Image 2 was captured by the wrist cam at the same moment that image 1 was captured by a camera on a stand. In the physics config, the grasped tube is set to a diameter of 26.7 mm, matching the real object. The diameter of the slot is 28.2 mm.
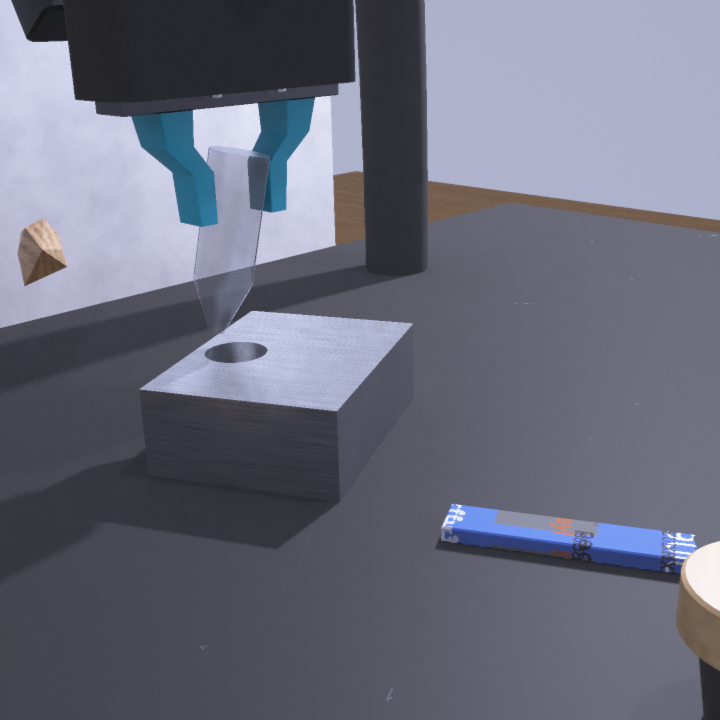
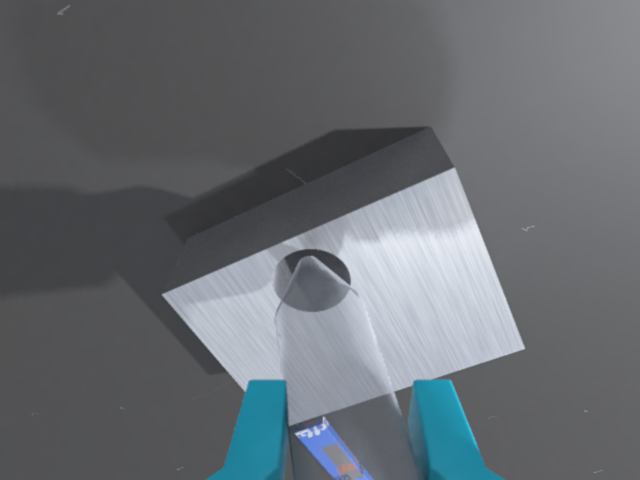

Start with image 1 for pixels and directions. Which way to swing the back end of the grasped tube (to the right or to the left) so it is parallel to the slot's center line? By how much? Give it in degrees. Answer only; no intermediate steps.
11 degrees left
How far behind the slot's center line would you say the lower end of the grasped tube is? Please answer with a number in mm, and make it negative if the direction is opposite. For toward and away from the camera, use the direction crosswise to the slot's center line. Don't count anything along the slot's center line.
10
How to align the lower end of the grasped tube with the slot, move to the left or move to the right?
Right
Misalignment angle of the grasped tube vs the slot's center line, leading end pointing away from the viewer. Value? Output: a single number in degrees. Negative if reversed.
-2
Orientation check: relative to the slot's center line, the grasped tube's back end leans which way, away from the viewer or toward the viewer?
Away
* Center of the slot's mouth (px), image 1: (236, 352)
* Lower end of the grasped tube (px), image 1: (216, 331)
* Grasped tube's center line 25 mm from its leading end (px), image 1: (223, 278)
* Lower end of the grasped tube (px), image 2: (308, 263)
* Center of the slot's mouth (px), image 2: (311, 281)
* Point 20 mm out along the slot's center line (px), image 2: (309, 319)
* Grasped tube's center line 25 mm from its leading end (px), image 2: (320, 318)
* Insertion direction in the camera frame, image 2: [0.01, -0.52, 0.85]
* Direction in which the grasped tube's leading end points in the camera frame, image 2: [-0.17, -0.59, 0.79]
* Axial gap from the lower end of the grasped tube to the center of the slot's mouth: 7 mm
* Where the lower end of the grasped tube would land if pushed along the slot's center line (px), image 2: (308, 252)
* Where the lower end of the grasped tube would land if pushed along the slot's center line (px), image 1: (217, 346)
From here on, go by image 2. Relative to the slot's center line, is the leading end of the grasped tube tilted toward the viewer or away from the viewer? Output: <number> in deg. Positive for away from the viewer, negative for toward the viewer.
-5
